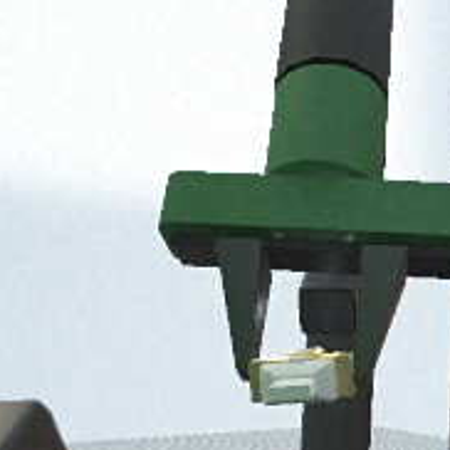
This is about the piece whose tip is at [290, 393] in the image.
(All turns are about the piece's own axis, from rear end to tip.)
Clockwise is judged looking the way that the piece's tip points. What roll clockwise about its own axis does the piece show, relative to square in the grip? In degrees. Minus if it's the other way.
7
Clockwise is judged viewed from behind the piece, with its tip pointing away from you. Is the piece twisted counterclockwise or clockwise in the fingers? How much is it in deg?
7 degrees clockwise
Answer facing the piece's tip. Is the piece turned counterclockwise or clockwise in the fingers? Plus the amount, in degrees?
7 degrees counterclockwise
